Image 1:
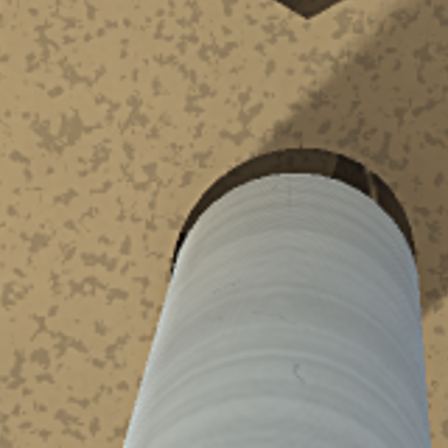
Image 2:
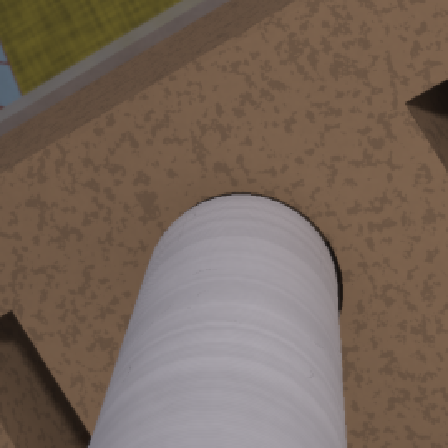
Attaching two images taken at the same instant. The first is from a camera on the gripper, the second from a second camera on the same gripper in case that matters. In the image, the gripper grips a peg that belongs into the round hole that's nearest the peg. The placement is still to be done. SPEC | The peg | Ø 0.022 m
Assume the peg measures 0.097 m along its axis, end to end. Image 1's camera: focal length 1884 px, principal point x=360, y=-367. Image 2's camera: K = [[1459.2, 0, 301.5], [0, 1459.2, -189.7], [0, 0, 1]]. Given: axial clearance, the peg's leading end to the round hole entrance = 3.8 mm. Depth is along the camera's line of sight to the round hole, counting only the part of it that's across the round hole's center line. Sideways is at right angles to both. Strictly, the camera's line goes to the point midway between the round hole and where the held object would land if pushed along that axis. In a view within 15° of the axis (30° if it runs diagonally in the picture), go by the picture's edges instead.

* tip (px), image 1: x=295, y=296
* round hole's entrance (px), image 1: x=294, y=270
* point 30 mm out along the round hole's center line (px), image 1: x=360, y=417
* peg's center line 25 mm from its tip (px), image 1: x=282, y=420
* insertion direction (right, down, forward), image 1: [-0.20, -0.04, 0.98]
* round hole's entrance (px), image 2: x=248, y=284
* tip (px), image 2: x=241, y=290
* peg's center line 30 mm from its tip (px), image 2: x=226, y=403
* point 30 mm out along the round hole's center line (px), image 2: x=182, y=421
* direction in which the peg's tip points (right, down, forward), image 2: [0.00, -0.02, 1.00]
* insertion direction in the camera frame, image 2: [0.18, -0.13, 0.98]
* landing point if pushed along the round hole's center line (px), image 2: x=248, y=276
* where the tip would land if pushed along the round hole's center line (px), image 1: x=288, y=280
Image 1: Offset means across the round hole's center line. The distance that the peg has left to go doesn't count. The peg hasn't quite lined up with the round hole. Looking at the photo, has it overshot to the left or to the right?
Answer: It has overshot to the left.
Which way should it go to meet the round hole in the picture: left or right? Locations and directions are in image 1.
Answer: Right
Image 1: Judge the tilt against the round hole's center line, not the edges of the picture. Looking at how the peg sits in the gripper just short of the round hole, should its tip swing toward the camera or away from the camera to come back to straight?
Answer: Its tip should swing 5° toward the camera.
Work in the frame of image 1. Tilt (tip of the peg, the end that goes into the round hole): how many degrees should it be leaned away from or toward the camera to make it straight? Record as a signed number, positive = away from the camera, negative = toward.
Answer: -5°
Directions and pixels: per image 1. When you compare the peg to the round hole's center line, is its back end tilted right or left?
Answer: left
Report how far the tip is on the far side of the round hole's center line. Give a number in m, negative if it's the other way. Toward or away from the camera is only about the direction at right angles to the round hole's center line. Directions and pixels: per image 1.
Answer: +0.001
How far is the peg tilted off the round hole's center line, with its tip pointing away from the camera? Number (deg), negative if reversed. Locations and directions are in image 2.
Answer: +10
